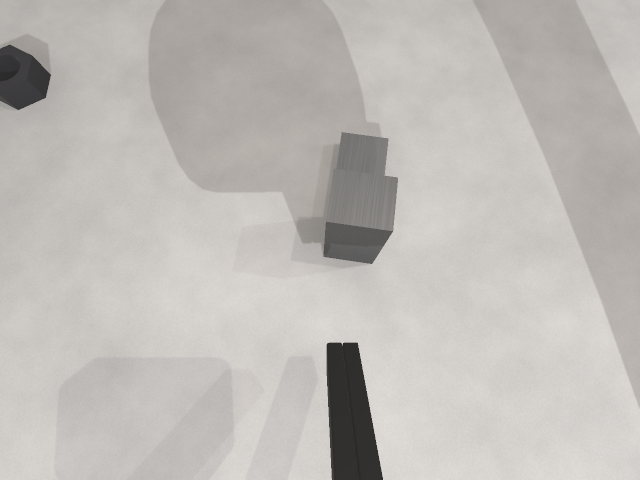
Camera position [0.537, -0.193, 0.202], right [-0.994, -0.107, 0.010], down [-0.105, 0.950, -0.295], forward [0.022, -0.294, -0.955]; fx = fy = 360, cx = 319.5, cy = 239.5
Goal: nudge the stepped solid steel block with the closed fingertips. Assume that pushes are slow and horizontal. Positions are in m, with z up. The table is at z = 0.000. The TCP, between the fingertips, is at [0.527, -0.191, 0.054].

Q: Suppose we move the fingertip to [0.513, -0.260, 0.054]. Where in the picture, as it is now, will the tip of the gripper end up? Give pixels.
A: [387, 200]

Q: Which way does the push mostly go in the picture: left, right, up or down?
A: up

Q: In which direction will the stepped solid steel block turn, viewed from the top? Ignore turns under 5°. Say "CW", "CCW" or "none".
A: CCW
